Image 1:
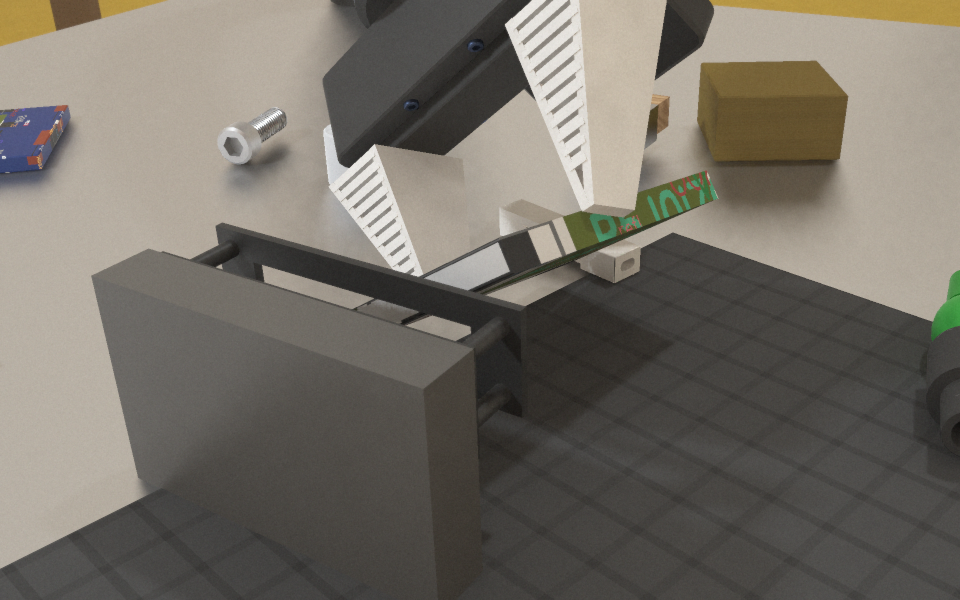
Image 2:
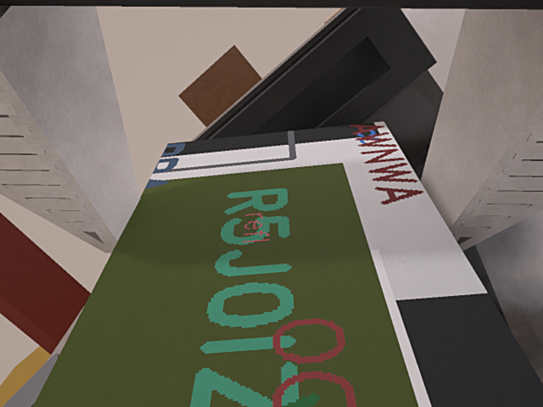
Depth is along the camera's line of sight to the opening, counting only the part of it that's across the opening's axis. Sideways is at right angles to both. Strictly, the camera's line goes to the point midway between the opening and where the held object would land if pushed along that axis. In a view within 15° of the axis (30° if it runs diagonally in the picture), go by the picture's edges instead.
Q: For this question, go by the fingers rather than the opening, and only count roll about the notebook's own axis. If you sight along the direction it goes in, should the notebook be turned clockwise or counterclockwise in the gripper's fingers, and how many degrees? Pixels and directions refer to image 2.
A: Clockwise, 7 degrees
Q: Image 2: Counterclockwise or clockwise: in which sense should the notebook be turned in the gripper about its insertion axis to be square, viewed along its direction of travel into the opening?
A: Clockwise
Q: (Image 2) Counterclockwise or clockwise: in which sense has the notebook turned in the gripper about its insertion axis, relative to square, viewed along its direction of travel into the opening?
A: Counterclockwise
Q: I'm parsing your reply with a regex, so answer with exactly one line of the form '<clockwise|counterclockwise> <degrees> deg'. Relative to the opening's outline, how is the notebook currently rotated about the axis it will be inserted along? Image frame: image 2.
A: clockwise 34 deg
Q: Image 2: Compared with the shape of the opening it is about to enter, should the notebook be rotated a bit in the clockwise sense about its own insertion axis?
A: No
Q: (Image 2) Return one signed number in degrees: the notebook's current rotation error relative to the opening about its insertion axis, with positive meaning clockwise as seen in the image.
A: 34
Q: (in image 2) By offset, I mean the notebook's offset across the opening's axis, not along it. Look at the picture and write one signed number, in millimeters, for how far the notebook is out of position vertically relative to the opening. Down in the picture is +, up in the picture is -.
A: +5 mm
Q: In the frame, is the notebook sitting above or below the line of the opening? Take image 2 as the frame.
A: Below
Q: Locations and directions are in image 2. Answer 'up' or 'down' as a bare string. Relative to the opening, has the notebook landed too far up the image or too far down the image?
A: down
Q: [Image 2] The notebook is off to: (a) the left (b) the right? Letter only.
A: a
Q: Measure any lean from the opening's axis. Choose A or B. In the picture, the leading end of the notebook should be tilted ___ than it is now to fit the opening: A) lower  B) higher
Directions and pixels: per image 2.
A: A
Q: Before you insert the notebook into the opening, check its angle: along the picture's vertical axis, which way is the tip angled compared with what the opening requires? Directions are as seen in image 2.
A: Up
